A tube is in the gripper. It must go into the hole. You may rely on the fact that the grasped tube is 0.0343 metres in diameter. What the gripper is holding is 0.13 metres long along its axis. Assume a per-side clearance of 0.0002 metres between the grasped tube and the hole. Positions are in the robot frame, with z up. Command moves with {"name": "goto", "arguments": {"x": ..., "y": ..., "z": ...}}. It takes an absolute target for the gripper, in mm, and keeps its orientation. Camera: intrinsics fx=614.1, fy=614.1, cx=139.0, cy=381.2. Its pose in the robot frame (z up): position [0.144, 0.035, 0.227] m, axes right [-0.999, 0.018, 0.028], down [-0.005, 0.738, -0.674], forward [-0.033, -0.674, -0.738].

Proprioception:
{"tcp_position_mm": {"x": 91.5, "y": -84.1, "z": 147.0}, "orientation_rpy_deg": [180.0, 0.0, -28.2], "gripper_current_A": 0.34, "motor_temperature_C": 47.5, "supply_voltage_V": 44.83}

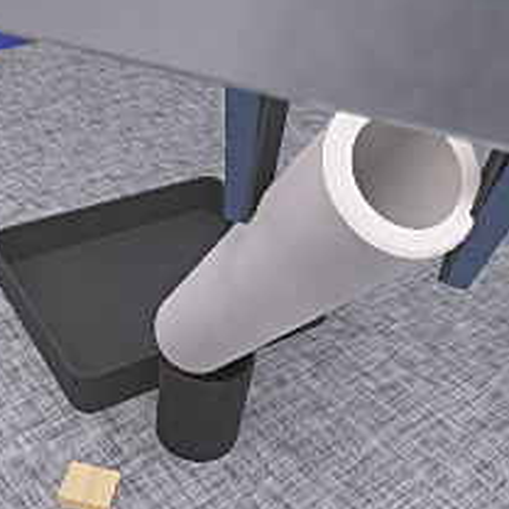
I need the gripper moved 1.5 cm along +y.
{"name": "goto", "arguments": {"x": 91.5, "y": -69.1, "z": 147.0}}
